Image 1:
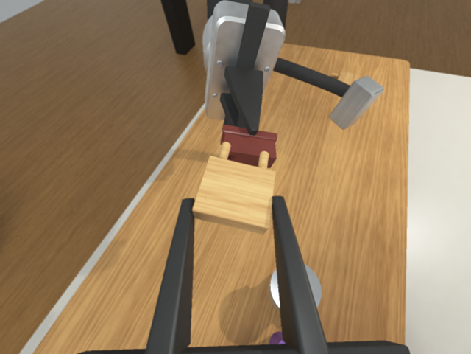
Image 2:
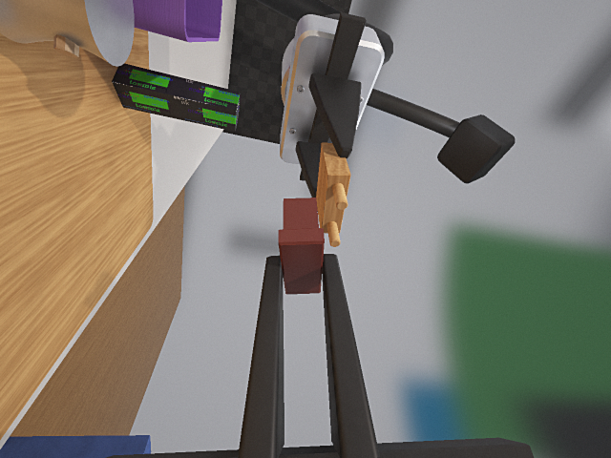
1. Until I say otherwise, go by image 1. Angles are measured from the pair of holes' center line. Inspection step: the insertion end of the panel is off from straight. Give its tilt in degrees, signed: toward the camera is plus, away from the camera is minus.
-2°
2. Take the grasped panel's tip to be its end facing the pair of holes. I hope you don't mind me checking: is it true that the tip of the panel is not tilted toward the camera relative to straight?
Yes
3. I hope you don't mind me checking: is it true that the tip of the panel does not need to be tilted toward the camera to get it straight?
No
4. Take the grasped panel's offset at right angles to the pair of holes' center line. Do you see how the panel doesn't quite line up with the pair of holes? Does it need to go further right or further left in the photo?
It needs to go further right.
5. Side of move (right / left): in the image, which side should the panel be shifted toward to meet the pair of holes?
Right
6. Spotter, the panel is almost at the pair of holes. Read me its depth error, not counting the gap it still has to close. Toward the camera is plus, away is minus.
+20 mm
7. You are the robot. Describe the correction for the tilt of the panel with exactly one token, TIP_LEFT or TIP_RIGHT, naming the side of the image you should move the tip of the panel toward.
TIP_LEFT
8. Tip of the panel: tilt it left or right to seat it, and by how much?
Left by 9°
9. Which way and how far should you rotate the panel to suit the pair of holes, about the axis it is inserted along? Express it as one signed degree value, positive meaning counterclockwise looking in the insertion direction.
-4°
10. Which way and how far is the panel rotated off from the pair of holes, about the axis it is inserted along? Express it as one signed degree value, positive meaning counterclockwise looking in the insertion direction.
+4°
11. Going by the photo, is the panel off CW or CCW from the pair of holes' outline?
It's off 4° CCW.
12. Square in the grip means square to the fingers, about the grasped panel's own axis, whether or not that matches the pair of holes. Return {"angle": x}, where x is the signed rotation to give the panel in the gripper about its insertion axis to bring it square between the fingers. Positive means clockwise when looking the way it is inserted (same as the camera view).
{"angle": -8}
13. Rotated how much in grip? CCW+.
-8°
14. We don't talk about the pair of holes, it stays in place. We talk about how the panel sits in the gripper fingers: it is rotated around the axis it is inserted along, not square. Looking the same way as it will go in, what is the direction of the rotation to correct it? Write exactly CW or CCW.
CCW
